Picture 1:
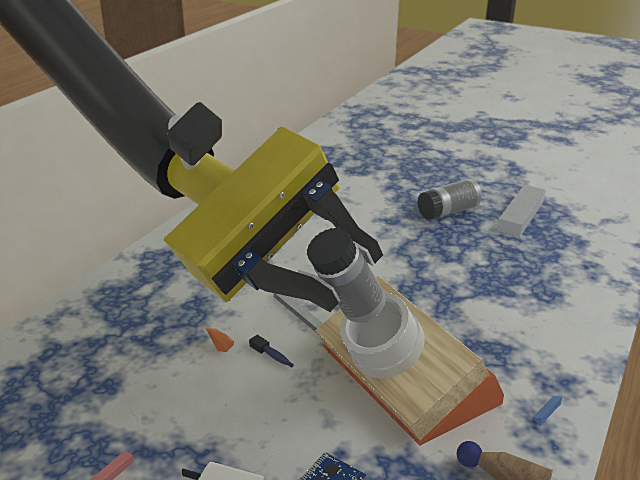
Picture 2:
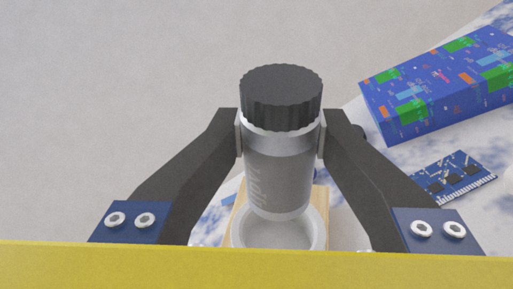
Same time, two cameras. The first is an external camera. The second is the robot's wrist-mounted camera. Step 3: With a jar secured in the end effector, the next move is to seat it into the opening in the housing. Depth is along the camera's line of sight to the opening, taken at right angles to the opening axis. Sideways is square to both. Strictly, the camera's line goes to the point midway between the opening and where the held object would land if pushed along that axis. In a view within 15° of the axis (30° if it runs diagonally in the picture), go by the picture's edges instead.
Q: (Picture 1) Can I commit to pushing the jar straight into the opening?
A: Yes. It's lined up and straight, so push it straight in.
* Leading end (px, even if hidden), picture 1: [365, 304]
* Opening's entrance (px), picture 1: [373, 322]
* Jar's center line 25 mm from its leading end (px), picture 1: [352, 285]
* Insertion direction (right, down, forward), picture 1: [0.40, 0.63, 0.67]
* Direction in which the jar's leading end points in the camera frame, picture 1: [0.40, 0.63, 0.66]
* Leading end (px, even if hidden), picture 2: [278, 196]
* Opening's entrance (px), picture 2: [278, 228]
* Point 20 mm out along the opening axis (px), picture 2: [278, 208]
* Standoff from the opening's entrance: 26.1 mm
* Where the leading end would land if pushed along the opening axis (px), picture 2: [277, 223]
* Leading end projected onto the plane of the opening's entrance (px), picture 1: [376, 323]
